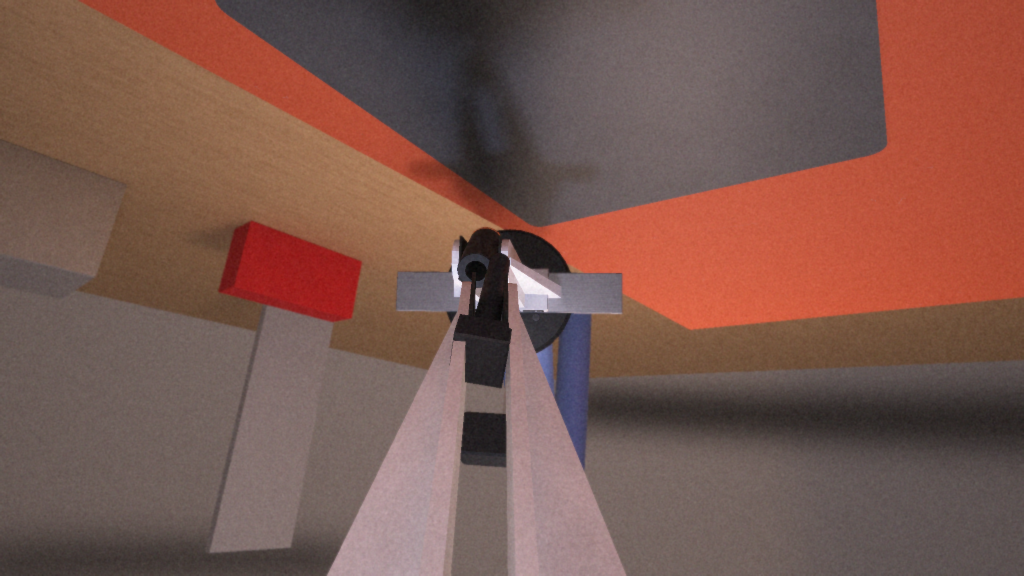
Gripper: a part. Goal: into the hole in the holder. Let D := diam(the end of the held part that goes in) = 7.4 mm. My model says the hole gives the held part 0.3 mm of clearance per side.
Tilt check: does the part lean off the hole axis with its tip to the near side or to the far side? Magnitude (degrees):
far side, 0.6°

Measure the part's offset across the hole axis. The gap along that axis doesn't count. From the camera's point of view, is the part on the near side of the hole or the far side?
The near side.

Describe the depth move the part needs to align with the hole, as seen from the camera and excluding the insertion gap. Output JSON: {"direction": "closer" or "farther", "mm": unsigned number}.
{"direction": "farther", "mm": 6.0}

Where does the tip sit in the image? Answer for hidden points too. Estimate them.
[499, 262]

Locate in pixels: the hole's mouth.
[476, 271]

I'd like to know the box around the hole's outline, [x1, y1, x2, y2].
[465, 260, 486, 281]

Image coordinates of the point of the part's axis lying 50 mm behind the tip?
[484, 330]

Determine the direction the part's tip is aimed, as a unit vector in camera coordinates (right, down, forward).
[0.06, -0.40, 0.91]

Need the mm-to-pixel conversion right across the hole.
2.8

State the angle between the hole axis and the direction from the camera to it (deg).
23.7°

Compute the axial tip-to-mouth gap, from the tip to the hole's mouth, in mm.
0.5 mm

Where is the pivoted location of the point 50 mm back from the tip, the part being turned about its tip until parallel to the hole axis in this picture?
[480, 331]

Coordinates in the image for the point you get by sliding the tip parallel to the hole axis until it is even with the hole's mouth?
[499, 262]
